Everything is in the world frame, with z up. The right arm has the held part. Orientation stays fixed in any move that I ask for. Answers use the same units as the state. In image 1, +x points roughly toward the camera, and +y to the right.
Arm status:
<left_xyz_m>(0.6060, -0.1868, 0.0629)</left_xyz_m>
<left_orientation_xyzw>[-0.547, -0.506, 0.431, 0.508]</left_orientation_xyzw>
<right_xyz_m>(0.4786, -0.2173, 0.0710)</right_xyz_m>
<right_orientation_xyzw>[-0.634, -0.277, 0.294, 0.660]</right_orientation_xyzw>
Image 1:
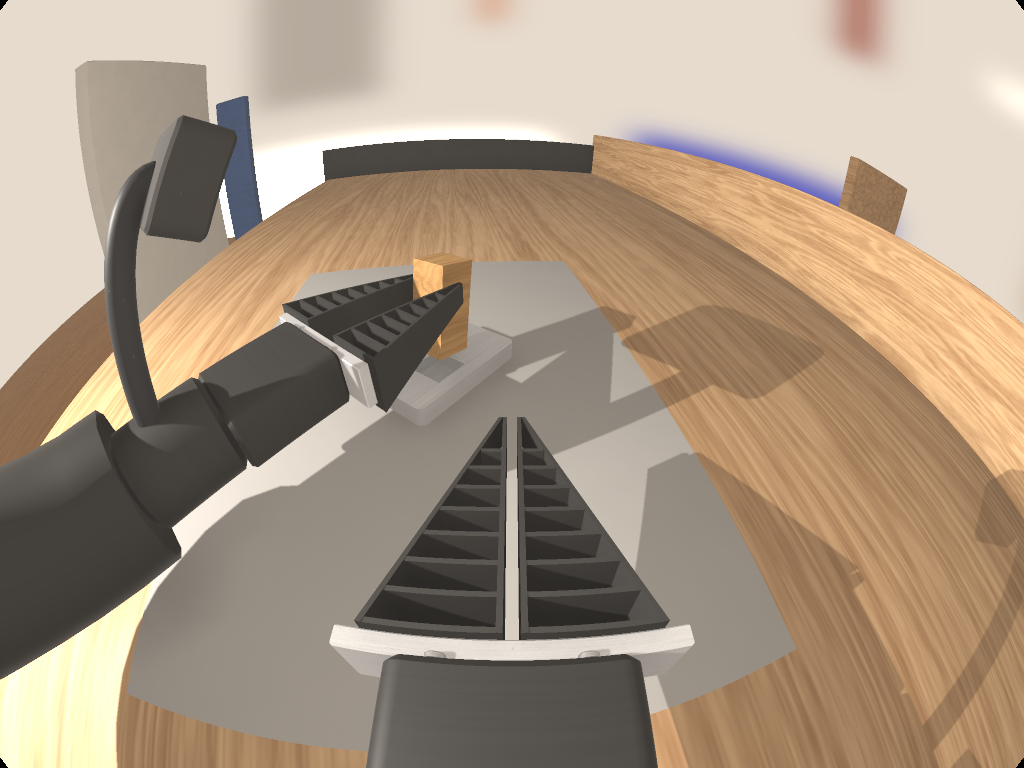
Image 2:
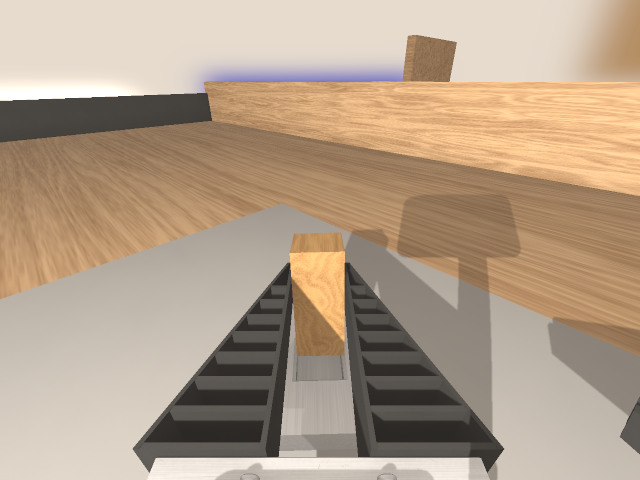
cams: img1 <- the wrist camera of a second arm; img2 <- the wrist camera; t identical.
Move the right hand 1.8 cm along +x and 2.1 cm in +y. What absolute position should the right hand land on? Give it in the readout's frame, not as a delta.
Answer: (0.4966, -0.1963, 0.0710)
